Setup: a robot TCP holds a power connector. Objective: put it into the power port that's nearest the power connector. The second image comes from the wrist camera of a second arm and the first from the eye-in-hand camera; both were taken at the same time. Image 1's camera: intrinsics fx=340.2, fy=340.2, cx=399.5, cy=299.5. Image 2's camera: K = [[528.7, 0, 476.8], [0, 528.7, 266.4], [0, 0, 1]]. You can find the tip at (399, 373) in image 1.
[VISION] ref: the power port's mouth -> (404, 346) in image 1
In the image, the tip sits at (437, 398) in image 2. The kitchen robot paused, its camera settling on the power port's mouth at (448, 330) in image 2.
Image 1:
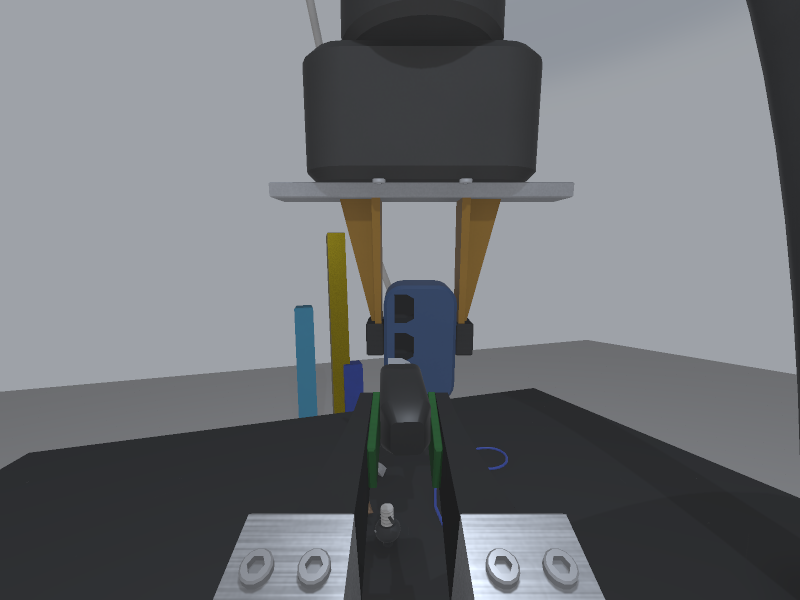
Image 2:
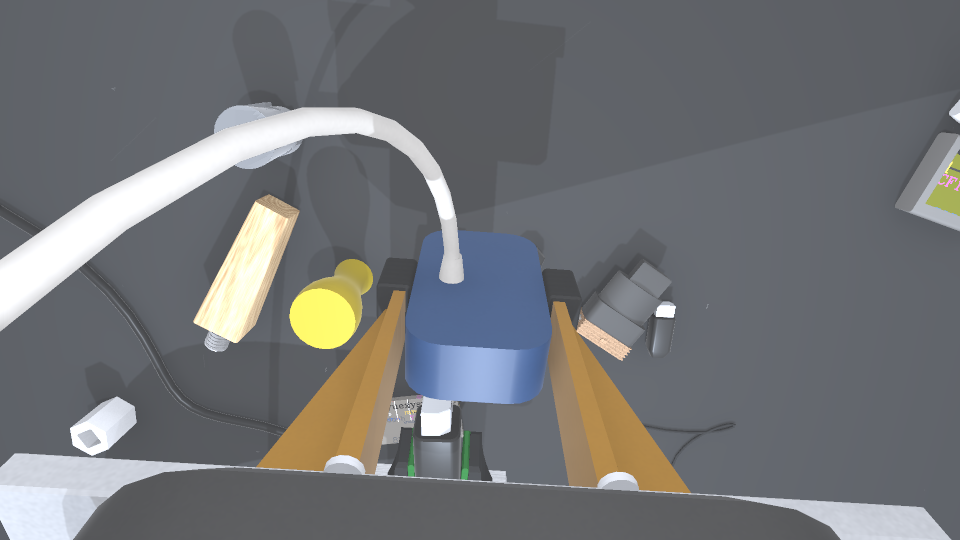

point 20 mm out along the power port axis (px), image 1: (404, 364)
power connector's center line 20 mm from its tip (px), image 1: (402, 399)
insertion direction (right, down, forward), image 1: [0.00, -0.21, 0.98]
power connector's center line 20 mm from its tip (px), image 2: (438, 448)
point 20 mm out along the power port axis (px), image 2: (445, 388)
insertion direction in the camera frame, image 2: [0.07, -0.87, -0.49]
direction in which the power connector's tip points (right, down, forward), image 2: [0.02, -0.88, -0.48]
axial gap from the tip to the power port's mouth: 24.9 mm
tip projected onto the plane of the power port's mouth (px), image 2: (440, 326)
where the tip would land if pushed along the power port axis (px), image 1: (399, 349)
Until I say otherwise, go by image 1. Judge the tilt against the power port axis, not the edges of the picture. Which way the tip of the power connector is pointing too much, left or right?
It points too much to the left.
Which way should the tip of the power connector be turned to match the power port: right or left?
Right
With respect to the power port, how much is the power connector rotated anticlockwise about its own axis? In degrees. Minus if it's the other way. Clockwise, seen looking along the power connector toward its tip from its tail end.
0.3
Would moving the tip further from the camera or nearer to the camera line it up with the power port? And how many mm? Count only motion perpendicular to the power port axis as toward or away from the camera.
nearer, 1.2 mm
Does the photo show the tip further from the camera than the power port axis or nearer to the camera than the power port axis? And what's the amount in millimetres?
further, 1.2 mm
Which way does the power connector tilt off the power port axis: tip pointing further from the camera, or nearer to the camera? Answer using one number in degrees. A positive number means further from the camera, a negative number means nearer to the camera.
0.3
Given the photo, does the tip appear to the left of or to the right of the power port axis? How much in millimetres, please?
left, 2.2 mm
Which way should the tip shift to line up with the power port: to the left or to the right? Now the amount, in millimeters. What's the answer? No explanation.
right, 2.2 mm
